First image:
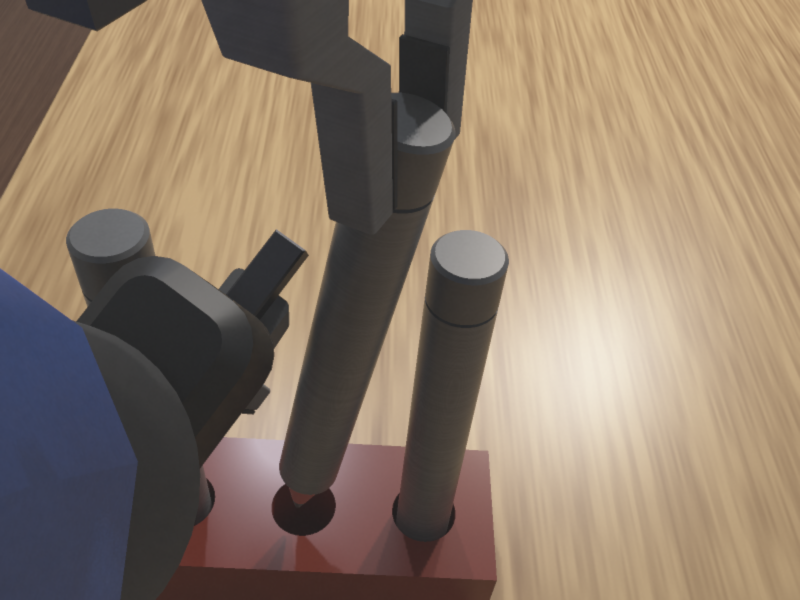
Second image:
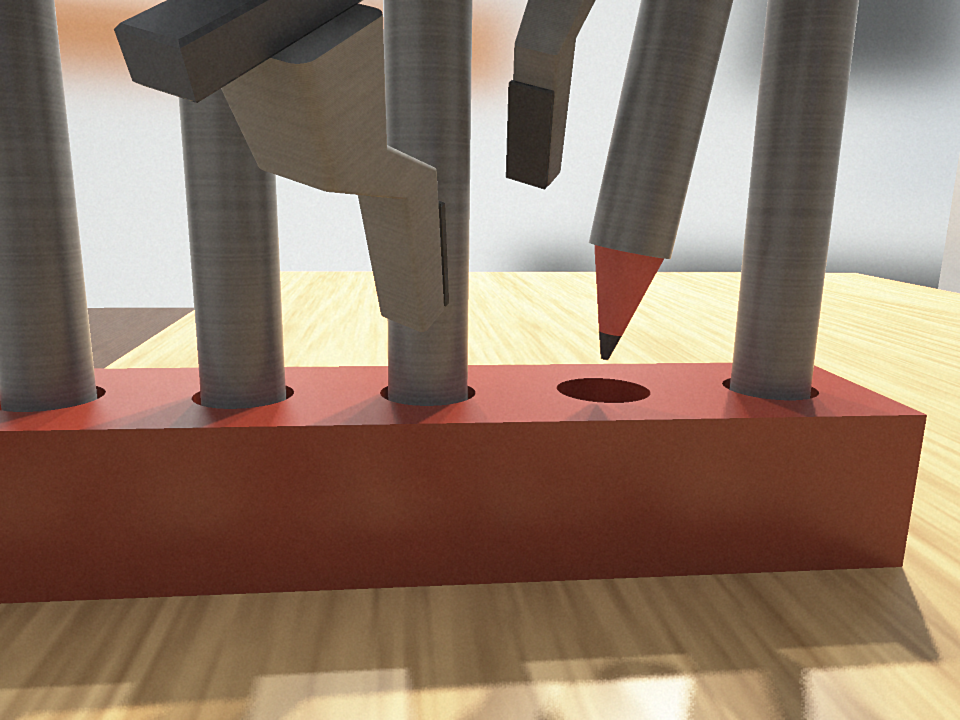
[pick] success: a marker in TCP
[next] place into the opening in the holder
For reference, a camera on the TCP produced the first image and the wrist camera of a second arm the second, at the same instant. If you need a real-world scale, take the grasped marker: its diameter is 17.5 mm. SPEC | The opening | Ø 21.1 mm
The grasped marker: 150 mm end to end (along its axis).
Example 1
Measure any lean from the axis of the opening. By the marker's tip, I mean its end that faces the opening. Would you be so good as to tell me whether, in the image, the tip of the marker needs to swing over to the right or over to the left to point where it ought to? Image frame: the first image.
It needs to swing 9.3° over to the right.
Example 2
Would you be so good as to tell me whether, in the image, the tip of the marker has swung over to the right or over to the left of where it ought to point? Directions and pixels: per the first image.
It has swung 9.3° over to the left.
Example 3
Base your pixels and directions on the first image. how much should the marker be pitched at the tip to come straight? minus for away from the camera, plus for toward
+2.2°
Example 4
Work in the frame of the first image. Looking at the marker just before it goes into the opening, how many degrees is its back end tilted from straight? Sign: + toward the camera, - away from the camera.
+2.2°
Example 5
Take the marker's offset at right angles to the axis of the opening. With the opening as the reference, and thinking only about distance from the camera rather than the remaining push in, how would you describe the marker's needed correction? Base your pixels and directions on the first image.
Further from the camera
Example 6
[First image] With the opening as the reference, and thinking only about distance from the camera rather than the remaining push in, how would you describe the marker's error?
Closer to the camera than the target
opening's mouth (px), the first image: [303, 505]
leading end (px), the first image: [297, 505]
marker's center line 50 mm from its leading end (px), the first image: [322, 420]
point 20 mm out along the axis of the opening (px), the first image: [302, 474]
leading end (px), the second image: [604, 359]
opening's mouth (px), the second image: [603, 389]
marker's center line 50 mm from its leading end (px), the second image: [658, 123]
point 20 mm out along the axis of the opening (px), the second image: [608, 302]
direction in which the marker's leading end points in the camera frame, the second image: [-0.18, 0.96, 0.22]
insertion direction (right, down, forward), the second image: [-0.02, 0.97, 0.23]
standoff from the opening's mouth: 0.81 cm
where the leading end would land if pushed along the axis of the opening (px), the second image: [602, 394]
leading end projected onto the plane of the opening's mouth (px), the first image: [298, 517]
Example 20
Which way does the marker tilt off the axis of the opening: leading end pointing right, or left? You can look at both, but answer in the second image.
left
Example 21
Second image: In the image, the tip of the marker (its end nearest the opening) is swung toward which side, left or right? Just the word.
left
